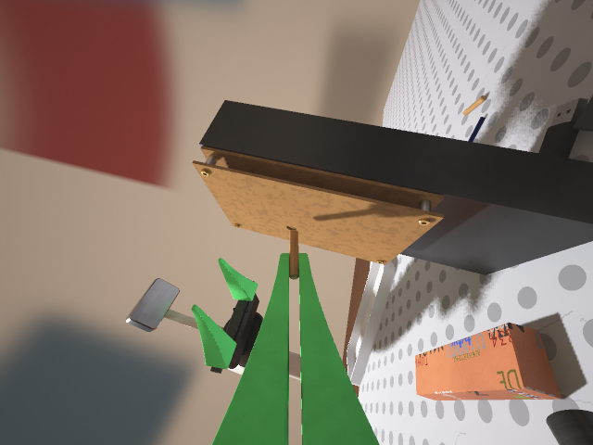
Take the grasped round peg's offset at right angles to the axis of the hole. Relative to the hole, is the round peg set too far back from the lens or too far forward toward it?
Too far forward toward the lens, 14 mm.

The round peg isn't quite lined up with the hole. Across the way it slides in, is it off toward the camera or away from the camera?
toward

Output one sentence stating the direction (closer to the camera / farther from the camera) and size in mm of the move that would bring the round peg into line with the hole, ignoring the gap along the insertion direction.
Move it 14 mm farther from the camera.

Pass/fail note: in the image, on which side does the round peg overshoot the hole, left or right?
Right

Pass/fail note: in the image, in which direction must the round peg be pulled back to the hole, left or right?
Left

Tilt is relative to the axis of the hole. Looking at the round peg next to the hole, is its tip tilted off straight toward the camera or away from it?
Its tip is tilted off away from the camera.

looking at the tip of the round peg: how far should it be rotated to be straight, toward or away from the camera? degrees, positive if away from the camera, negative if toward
-15°

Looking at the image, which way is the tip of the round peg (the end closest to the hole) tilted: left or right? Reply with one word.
left

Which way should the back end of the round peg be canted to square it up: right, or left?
It should be canted left.
